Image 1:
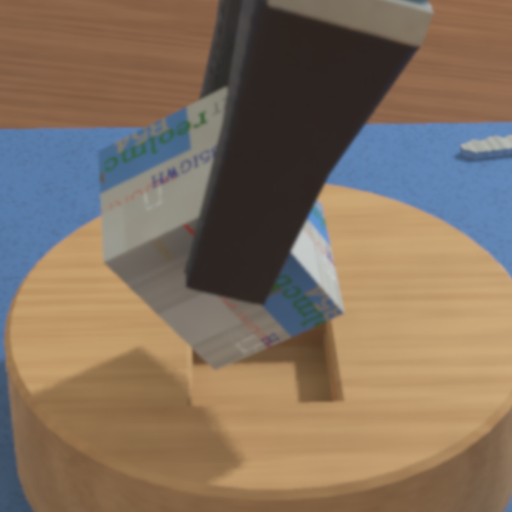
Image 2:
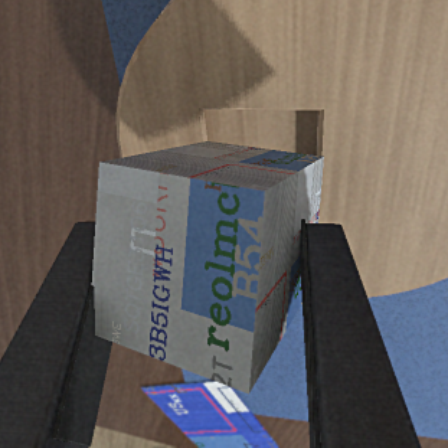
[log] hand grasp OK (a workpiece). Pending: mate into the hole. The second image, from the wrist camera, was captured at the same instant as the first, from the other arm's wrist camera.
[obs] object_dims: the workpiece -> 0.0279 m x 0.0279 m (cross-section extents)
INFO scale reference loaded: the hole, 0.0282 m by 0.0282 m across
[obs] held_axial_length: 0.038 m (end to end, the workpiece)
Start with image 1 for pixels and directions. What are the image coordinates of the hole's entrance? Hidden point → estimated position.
[261, 355]

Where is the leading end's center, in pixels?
[270, 285]

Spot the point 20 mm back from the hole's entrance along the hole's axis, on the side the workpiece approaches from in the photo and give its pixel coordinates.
[262, 272]

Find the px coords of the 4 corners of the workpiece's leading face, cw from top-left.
[202, 260], [322, 205], [344, 313], [215, 370]

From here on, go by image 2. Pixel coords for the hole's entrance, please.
[262, 157]

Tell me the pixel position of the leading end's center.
[257, 209]

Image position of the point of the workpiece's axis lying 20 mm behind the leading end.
[220, 233]

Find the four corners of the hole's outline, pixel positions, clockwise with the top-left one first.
[203, 111], [319, 112], [316, 200], [213, 195]

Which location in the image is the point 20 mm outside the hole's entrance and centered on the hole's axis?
[255, 215]

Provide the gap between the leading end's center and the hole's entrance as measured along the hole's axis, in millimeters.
16.6

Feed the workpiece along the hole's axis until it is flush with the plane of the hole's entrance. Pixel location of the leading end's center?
[262, 162]

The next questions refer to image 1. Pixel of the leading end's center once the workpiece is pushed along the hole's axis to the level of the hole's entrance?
[269, 354]

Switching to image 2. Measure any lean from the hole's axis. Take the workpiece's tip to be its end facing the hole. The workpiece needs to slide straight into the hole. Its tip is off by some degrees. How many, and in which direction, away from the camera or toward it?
29 degrees, away from the camera.

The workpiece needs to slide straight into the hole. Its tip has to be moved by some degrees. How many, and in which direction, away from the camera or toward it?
29 degrees, toward the camera.

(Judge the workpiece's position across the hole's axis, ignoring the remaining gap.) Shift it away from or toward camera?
Toward

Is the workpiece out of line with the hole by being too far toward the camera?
No

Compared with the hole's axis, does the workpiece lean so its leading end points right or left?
right
